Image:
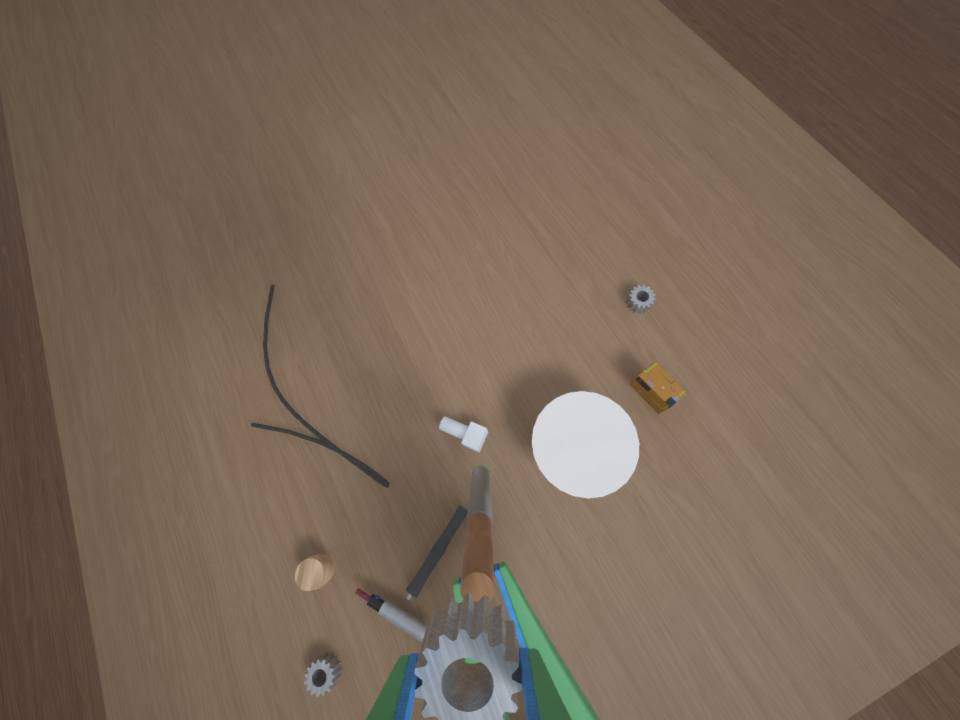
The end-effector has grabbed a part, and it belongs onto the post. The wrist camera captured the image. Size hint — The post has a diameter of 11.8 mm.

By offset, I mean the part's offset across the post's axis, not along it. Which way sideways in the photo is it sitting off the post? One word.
left
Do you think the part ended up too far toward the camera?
No
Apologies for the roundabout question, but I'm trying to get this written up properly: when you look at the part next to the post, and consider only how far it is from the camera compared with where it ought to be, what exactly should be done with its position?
Move it closer to the camera
